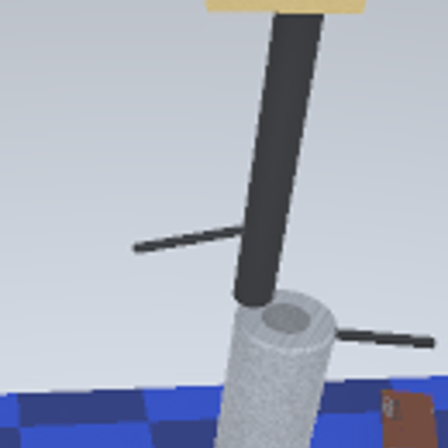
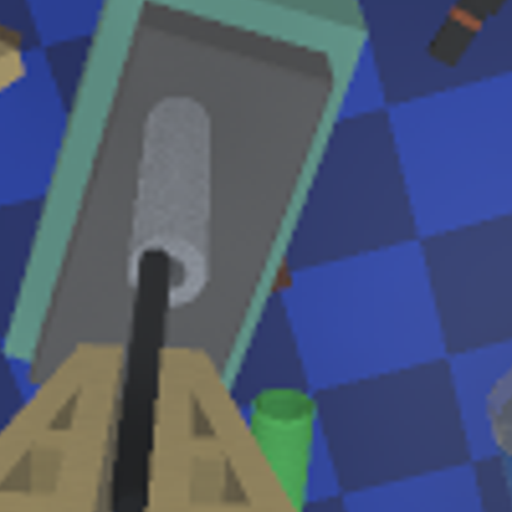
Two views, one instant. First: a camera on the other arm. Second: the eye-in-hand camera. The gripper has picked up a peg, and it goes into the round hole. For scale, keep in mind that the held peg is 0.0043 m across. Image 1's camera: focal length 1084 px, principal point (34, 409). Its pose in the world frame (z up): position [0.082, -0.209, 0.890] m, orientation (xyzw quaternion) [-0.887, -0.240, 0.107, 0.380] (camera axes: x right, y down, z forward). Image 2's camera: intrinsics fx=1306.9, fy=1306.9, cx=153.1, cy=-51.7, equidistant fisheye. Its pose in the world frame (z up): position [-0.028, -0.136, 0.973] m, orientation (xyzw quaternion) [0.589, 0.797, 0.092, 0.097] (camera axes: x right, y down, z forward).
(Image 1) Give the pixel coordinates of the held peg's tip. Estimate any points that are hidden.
(252, 299)

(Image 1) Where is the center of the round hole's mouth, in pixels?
(286, 318)

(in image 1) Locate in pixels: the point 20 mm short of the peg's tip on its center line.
(279, 131)

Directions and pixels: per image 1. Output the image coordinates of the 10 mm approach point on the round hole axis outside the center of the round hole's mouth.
(300, 241)

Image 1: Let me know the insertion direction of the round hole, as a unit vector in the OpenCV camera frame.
[0.01, 0.72, 0.69]

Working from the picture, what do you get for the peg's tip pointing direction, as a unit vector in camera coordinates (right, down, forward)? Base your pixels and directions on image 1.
[0.01, 0.72, 0.69]

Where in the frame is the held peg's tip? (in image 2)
(155, 258)

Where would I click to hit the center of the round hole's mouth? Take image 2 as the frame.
(167, 273)

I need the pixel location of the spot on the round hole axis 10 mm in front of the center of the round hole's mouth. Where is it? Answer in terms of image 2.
(164, 310)

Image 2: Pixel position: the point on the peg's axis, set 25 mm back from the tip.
(145, 359)

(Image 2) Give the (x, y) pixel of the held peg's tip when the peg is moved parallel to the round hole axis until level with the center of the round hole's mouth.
(156, 248)

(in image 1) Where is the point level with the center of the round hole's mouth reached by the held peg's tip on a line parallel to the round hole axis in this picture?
(249, 321)

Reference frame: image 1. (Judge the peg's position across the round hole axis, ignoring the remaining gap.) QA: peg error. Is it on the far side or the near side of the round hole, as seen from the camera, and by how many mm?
Near side, 1.6 mm

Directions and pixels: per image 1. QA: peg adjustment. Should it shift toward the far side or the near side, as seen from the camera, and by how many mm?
Far side, 1.6 mm

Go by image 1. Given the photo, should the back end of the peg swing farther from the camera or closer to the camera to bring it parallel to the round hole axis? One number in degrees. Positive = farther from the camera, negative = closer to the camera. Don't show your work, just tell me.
0
